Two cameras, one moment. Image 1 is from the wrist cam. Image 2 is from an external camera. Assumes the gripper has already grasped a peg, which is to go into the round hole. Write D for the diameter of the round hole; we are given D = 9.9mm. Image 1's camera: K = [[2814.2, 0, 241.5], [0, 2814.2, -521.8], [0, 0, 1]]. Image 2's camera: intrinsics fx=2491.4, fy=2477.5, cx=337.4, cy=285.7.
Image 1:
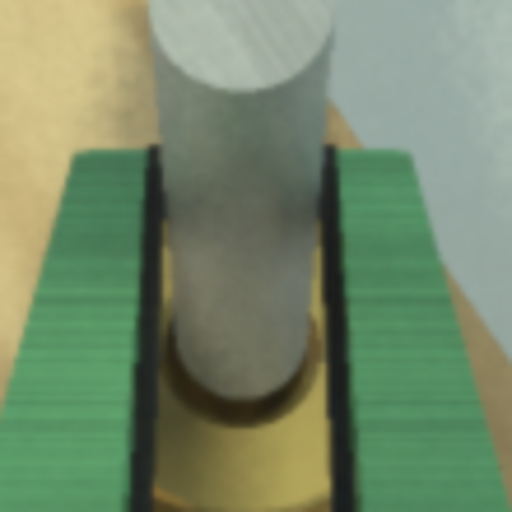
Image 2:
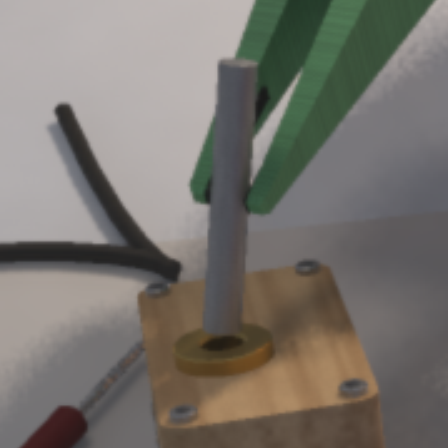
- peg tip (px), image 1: [242, 330]
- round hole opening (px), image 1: [238, 345]
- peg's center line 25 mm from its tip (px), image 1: [242, 225]
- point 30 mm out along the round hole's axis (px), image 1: [304, 152]
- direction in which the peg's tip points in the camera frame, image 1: [0.00, 0.51, 0.86]
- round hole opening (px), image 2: [222, 341]
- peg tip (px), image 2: [221, 329]
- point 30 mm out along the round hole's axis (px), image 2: [206, 219]
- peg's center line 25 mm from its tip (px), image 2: [228, 225]
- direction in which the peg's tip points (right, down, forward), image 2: [-0.07, 0.96, 0.29]
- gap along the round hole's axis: 2.9 mm
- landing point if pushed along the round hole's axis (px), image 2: [223, 340]
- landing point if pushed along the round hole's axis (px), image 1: [236, 347]
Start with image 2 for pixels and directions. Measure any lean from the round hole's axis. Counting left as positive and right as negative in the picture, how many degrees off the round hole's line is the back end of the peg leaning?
-11°
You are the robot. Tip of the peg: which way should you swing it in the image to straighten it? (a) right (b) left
a
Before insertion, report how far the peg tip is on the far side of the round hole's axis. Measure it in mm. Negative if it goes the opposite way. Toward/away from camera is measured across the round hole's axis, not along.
0.1
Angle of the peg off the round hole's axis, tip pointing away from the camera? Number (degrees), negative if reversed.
-3
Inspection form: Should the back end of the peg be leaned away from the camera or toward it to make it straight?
The back end should be leaned 3° toward the camera.
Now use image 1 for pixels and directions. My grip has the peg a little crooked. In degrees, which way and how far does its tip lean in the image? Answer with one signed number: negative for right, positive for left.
-5°
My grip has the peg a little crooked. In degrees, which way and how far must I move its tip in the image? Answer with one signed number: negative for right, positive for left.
5°
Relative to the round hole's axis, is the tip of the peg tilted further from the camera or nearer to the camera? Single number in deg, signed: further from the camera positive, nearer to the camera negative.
10
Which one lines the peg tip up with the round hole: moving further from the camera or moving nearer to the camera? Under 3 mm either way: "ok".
ok
